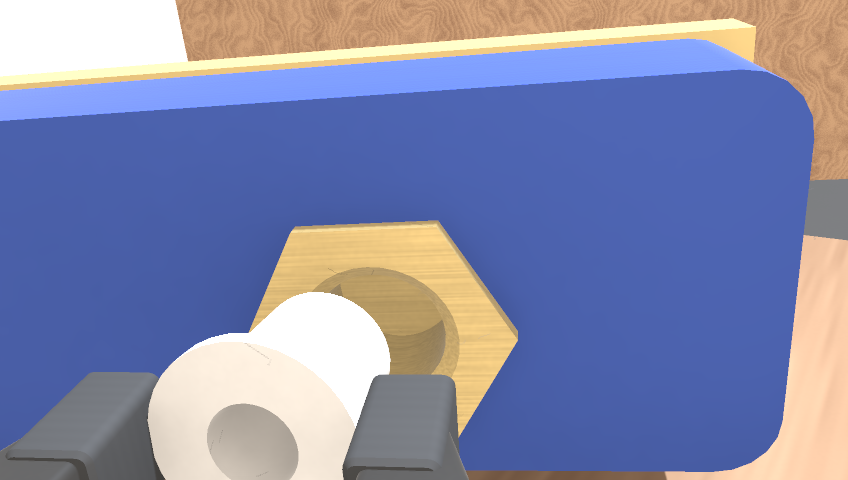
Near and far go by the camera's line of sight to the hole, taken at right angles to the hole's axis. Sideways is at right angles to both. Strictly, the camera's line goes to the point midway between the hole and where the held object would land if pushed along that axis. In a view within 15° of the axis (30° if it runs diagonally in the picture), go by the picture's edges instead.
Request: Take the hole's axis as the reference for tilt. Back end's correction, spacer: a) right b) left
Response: a
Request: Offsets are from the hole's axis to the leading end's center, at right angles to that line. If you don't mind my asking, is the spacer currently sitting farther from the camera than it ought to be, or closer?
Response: farther
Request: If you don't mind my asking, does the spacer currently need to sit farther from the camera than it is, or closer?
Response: closer
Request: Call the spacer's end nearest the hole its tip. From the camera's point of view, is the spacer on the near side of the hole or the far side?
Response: The far side.
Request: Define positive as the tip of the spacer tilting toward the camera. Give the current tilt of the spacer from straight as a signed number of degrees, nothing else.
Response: -2.4
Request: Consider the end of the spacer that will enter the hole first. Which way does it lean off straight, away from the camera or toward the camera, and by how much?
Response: Away from the camera, 2.4°
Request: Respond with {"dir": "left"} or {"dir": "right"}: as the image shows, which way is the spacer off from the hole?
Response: {"dir": "left"}
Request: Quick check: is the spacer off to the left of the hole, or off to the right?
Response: It's off to the left.
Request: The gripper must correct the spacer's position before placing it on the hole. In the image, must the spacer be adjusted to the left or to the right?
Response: To the right
